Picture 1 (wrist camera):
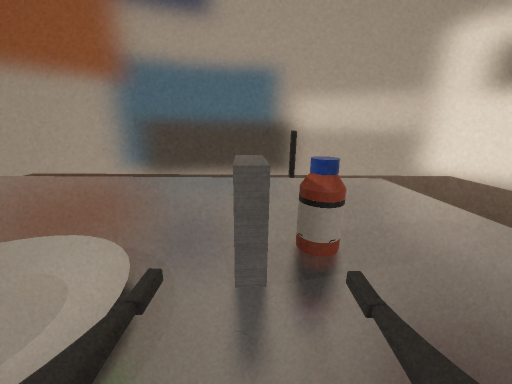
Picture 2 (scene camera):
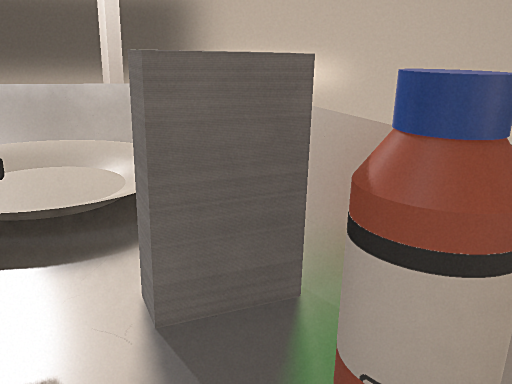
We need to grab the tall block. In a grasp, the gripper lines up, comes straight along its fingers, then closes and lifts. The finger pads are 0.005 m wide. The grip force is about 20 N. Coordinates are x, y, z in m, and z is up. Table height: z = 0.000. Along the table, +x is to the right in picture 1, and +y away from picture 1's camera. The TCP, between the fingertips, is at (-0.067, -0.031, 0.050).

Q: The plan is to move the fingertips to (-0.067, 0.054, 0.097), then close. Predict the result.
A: It's held firmly, and lifts cleanly.

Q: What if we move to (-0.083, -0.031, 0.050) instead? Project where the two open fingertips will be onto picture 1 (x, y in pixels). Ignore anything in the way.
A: (131, 274) and (314, 276)

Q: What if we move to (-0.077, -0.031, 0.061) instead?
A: (140, 255) and (329, 257)

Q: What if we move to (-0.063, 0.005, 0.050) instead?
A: (189, 241) and (330, 242)

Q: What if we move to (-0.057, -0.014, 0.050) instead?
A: (190, 257) and (351, 259)

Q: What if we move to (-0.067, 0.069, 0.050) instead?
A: (205, 208) and (305, 209)

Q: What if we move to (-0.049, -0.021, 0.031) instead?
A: (202, 291) and (364, 293)

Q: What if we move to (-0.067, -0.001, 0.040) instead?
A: (182, 259) and (326, 261)

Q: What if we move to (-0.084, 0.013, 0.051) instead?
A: (163, 233) and (298, 235)
